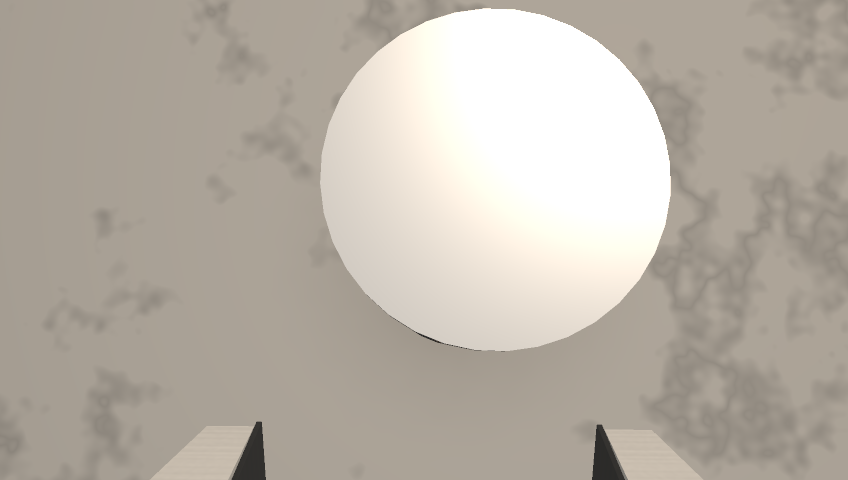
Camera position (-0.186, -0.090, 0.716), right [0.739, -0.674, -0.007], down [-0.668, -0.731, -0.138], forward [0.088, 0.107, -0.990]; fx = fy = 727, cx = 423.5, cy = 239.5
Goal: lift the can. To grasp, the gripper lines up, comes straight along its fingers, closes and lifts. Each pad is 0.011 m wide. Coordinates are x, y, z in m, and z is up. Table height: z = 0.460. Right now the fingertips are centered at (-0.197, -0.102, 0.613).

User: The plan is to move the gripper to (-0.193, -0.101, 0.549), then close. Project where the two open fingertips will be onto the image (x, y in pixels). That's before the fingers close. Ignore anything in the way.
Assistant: (341, 393) and (540, 395)

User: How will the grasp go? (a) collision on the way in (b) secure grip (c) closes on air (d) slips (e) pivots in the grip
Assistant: c

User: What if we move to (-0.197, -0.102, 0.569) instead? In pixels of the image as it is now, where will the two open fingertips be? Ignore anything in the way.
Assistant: (314, 420) and (543, 422)
